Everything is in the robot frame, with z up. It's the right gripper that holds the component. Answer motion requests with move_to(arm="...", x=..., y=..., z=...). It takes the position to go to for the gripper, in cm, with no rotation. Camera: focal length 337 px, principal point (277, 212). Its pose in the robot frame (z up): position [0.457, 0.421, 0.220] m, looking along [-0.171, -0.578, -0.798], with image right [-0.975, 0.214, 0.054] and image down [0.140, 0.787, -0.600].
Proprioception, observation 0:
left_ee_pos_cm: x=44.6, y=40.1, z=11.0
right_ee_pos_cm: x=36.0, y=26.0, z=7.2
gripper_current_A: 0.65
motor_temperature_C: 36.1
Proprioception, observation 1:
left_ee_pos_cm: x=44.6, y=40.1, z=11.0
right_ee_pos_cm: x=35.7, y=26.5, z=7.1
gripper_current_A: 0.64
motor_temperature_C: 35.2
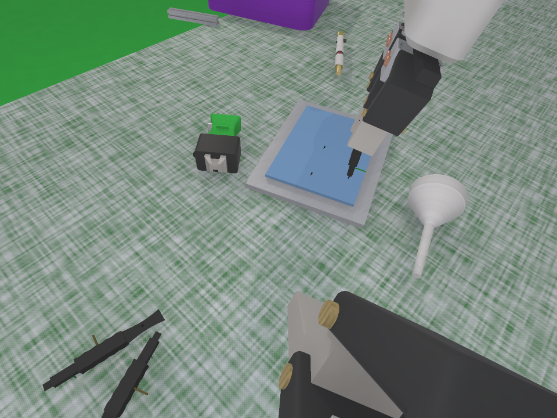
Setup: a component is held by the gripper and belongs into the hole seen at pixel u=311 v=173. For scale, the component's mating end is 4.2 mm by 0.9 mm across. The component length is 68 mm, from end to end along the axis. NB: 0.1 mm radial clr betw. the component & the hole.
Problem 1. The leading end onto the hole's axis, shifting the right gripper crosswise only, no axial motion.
move_to(arm="right", x=37.7, y=23.9, z=7.1)
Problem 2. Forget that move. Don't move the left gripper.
move_to(arm="left", x=44.6, y=40.1, z=11.0)
